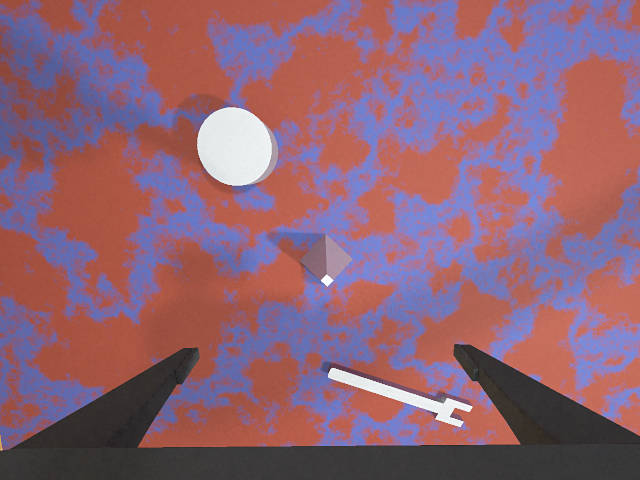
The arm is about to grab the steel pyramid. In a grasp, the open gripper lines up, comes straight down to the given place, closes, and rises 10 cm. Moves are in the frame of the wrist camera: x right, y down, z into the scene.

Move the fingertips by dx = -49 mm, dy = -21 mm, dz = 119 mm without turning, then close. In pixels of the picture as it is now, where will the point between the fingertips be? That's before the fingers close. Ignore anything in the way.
(263, 267)

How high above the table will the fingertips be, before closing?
34 mm

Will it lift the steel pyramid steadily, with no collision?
No.

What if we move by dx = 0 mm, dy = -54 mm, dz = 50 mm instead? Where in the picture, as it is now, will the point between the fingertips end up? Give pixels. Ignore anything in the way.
(324, 222)

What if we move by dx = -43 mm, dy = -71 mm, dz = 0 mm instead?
(218, 172)

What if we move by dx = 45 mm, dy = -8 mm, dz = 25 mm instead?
(417, 313)

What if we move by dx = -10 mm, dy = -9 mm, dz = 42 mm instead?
(305, 304)

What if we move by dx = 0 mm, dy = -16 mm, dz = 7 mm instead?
(325, 305)

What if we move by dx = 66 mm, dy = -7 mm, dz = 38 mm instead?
(446, 309)

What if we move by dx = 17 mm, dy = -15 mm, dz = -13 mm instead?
(374, 321)

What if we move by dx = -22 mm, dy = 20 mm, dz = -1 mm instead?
(269, 402)
